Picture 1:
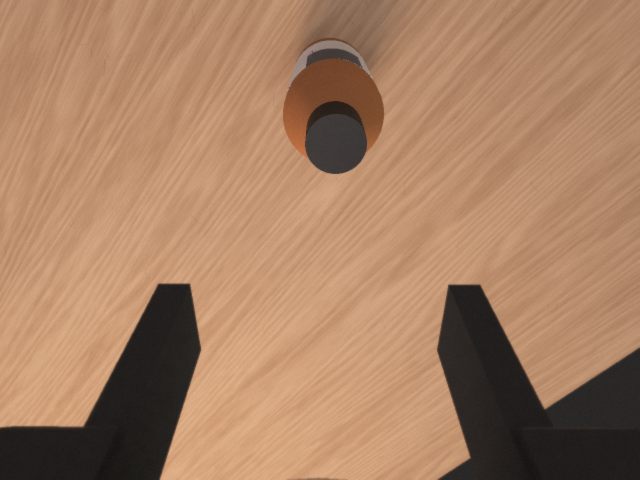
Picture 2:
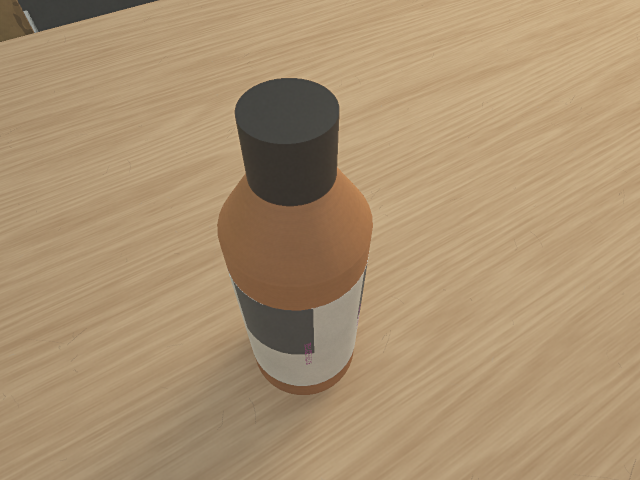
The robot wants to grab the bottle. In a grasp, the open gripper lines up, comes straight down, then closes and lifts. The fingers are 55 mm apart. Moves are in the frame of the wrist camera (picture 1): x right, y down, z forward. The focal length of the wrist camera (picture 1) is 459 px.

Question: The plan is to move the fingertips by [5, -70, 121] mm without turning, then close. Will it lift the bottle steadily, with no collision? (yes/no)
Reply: yes
